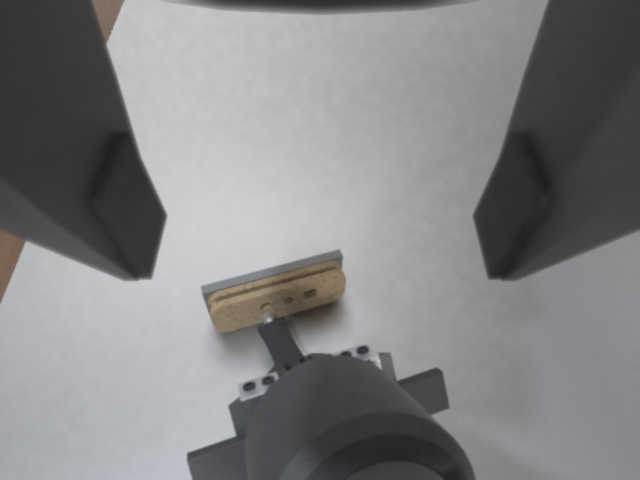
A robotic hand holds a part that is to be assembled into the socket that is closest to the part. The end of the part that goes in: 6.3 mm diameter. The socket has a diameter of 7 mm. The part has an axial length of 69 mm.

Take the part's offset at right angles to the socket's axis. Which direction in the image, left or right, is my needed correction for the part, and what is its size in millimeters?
Right, 1 mm
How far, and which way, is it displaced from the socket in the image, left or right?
1 mm left
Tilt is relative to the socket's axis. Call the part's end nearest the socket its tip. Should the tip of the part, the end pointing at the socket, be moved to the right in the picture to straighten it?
Yes
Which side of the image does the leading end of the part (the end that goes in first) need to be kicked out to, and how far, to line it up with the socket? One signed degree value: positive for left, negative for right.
-8°
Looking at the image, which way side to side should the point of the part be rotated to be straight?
Right
